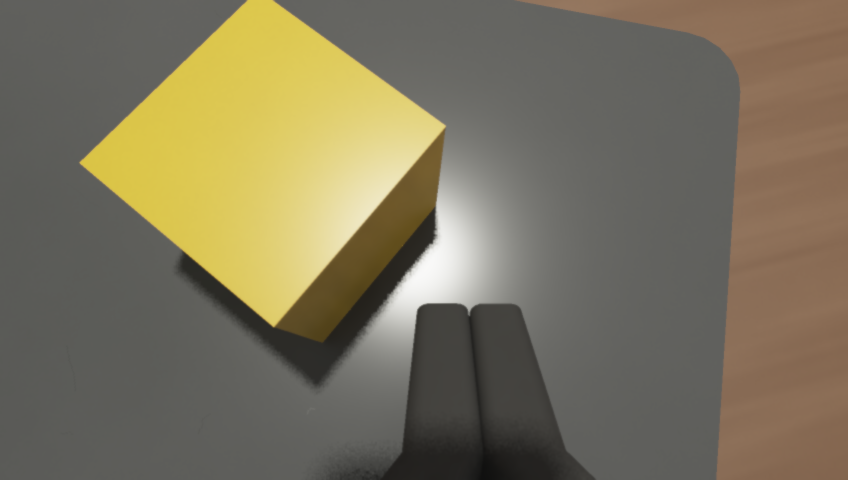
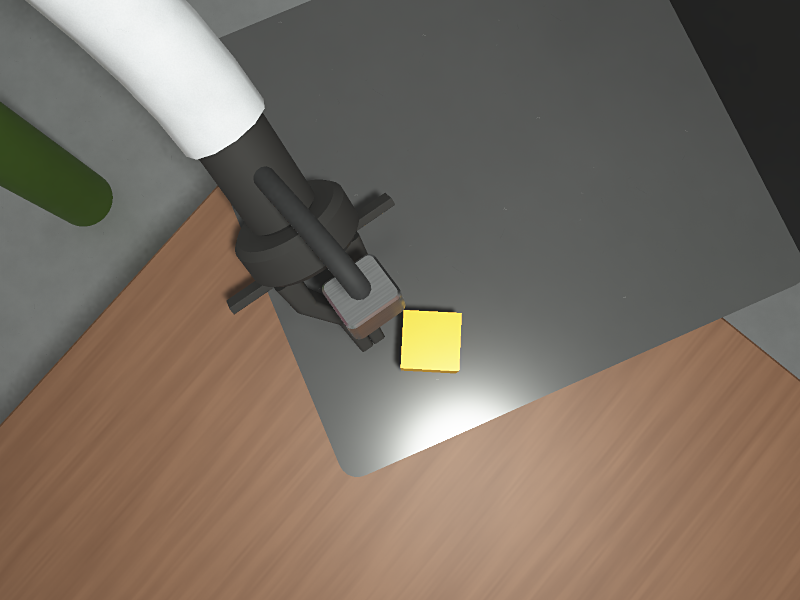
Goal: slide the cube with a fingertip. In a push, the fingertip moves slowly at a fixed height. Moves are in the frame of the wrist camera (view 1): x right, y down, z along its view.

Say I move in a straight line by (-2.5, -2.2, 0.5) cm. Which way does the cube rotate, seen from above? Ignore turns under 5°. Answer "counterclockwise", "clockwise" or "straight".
straight

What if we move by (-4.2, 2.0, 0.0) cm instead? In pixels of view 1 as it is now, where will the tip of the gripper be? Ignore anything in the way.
(259, 448)
